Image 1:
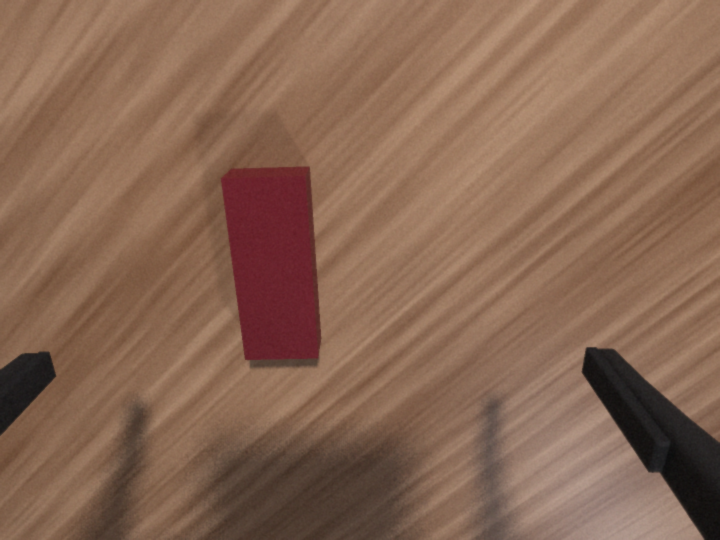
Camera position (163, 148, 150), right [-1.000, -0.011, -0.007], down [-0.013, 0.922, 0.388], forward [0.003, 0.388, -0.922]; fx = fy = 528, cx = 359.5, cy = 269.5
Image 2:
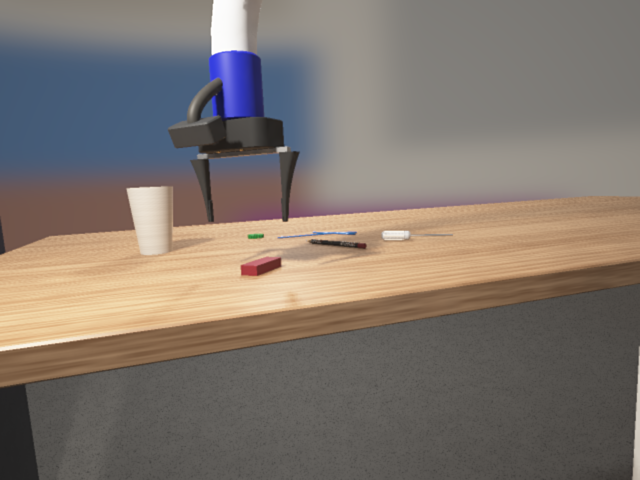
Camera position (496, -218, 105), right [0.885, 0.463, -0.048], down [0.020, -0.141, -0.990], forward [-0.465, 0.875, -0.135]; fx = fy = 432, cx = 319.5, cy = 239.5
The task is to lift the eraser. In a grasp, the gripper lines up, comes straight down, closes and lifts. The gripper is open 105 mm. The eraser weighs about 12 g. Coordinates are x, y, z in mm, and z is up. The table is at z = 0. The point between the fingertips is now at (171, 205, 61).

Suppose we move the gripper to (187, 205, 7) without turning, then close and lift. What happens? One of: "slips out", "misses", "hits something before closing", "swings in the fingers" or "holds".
holds

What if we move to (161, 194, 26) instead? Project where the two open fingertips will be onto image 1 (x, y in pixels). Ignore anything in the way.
(158, 251) and (575, 247)

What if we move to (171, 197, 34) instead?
(107, 272) and (545, 268)
